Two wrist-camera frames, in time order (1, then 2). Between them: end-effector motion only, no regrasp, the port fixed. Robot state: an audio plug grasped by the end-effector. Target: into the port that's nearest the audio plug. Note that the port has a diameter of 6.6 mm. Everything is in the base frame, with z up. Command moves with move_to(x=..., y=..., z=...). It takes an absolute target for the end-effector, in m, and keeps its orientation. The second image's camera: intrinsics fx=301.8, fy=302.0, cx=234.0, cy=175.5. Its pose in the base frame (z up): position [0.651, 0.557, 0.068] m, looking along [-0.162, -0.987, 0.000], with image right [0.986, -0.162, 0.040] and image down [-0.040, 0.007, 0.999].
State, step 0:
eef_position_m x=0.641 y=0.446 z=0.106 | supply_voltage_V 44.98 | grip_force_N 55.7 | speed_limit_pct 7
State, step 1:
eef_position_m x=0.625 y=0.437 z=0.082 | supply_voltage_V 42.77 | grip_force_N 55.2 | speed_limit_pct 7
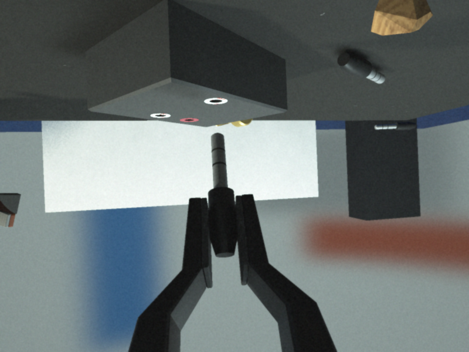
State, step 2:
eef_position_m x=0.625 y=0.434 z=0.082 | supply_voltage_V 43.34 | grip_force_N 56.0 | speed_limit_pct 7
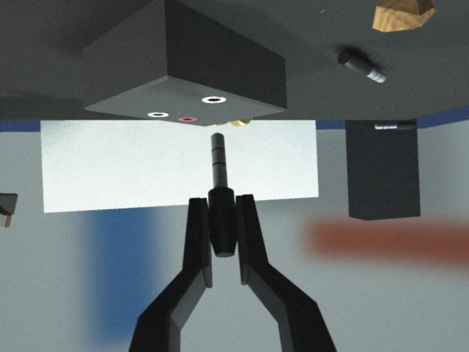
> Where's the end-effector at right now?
x=0.625 y=0.434 z=0.082
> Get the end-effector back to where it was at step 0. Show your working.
Now at x=0.625 y=0.434 z=0.082
Move by x=0.016 y=0.012 z=0.024
x: 0.625 + 0.016 = 0.641
y: 0.434 + 0.012 = 0.446
z: 0.082 + 0.024 = 0.106
Answer: move_to(x=0.641, y=0.446, z=0.106)
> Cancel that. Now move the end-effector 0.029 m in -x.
move_to(x=0.596, y=0.434, z=0.082)
